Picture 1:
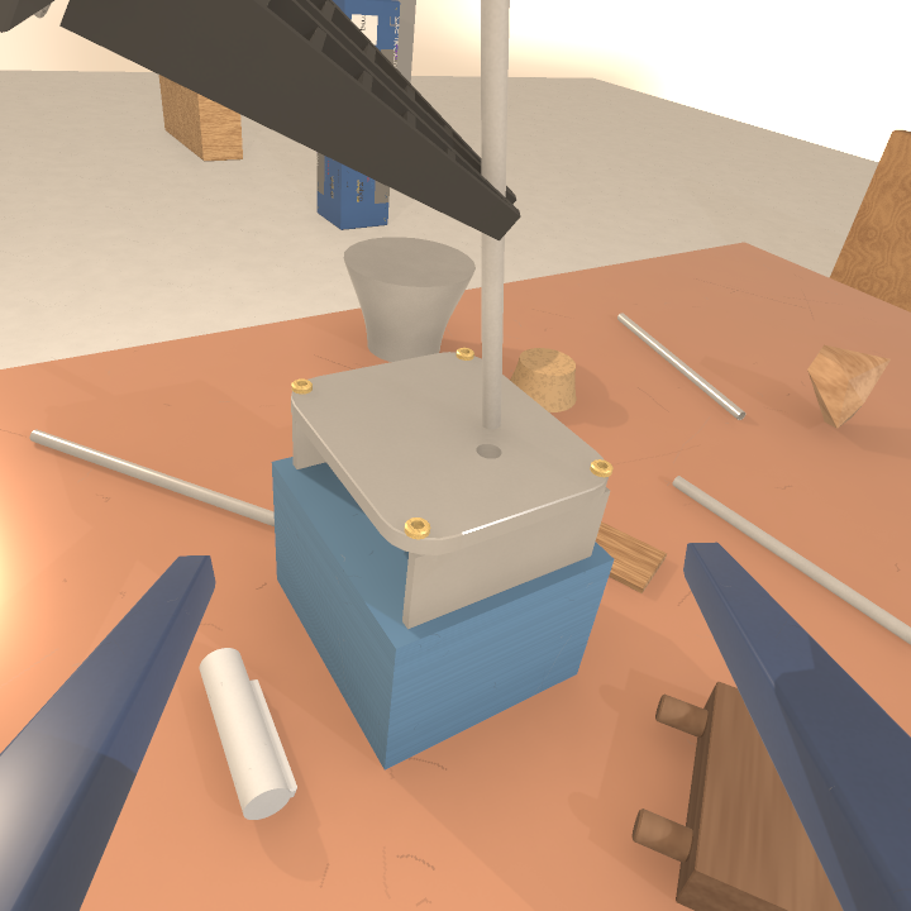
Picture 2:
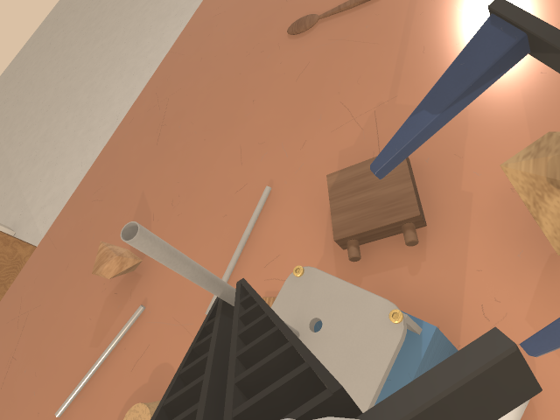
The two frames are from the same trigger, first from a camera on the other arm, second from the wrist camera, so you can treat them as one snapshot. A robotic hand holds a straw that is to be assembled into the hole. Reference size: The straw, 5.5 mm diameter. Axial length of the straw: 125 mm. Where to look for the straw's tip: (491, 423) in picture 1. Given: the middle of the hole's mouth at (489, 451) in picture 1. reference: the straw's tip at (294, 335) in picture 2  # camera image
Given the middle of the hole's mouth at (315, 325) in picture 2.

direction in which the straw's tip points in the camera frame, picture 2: [0.35, 0.45, 0.82]
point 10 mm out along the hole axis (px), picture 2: (306, 319)
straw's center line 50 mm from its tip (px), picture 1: (492, 266)
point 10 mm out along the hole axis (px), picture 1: (494, 421)
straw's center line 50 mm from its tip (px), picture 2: (253, 309)
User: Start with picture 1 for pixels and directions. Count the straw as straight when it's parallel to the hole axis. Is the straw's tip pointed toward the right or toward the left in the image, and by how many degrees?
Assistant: Toward the right, 7°
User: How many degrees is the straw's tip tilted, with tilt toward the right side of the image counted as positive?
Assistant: 7°
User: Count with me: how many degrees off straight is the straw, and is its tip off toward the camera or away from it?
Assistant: 9 degrees, away from the camera.
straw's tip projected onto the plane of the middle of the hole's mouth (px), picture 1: (490, 428)
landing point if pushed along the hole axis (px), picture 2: (296, 336)
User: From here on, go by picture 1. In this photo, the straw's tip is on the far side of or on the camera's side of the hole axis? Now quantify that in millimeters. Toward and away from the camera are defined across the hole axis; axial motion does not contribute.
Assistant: far side, 11.6 mm
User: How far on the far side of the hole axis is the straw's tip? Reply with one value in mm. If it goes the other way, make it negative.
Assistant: 11.6
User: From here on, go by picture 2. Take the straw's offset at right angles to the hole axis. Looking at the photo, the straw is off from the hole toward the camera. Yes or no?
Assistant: No
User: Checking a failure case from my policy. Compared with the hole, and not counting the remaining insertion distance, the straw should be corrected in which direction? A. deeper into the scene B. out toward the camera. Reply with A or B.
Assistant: B
